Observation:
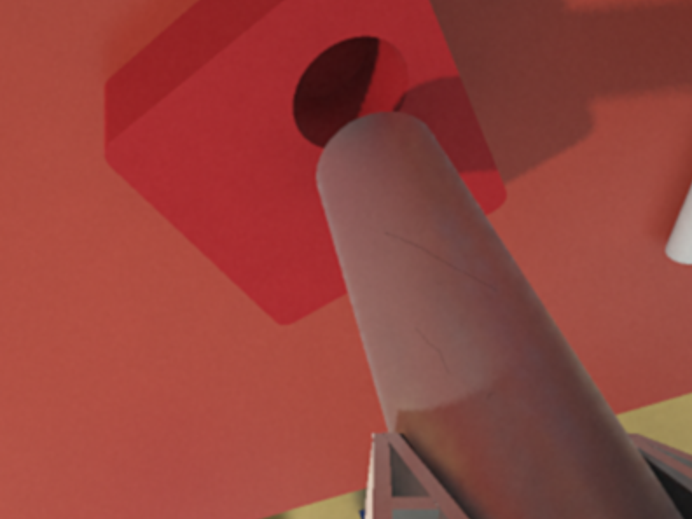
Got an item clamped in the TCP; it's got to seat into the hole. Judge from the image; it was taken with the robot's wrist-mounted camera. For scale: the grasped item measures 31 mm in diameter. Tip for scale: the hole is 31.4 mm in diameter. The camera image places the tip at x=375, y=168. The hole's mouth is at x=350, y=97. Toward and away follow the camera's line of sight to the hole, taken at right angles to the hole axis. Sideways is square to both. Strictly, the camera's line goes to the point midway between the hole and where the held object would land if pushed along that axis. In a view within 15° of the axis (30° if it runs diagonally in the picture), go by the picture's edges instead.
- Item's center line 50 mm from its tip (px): x=433, y=296
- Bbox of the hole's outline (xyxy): [293, 36, 408, 149]
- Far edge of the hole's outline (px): x=374, y=136
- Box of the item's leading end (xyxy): [316, 111, 437, 217]
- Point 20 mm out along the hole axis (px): x=375, y=135
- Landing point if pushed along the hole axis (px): x=356, y=136
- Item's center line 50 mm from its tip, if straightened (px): x=458, y=303
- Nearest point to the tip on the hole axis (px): x=370, y=128
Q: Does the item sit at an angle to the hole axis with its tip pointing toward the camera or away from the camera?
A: Away
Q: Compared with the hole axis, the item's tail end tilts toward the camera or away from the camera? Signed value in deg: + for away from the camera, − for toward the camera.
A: -6
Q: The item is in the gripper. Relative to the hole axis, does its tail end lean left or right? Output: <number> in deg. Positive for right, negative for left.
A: -4
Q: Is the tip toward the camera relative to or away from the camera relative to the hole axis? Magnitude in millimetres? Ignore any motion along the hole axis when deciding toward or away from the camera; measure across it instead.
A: Away, 11.8 mm
